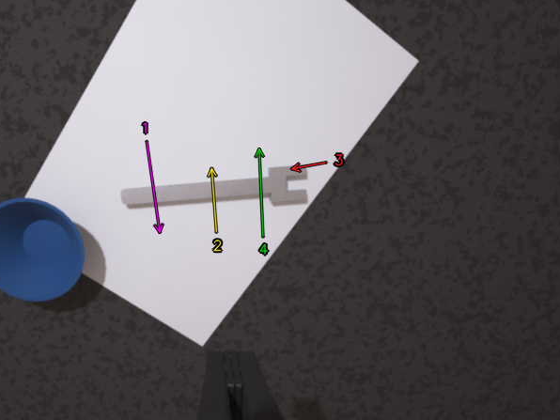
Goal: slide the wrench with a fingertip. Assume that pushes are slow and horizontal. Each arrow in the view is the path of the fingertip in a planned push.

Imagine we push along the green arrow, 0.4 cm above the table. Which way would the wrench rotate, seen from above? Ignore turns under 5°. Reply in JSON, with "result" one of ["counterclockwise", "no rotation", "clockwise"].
{"result": "counterclockwise"}
